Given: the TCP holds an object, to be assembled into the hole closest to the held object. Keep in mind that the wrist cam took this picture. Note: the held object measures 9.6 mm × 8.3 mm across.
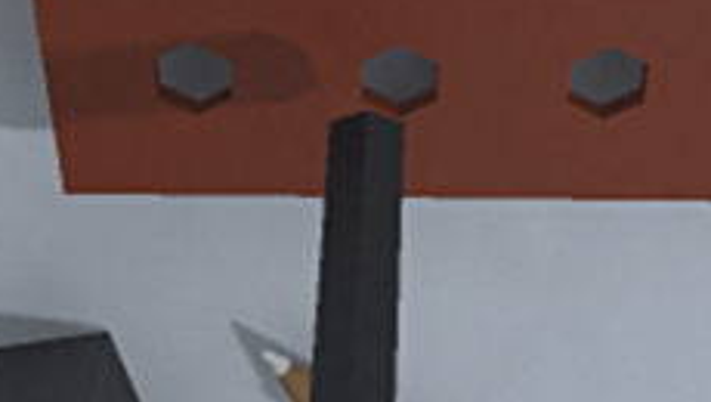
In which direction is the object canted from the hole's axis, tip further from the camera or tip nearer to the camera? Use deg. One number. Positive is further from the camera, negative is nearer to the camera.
-19
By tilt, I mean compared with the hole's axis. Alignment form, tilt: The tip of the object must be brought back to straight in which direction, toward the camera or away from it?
The tip must be brought back 19° away from the camera.
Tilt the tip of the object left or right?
Left
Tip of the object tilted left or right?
Right
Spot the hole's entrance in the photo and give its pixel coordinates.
[399, 81]
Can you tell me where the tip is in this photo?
[367, 131]
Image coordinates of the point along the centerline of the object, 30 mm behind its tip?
[354, 380]
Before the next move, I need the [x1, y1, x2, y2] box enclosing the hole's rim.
[361, 46, 438, 116]
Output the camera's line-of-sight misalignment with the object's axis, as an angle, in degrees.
54°
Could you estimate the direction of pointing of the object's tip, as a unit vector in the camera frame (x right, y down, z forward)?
[0.05, -0.80, 0.60]
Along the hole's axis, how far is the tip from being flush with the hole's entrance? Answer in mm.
10 mm
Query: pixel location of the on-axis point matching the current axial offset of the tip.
[400, 131]
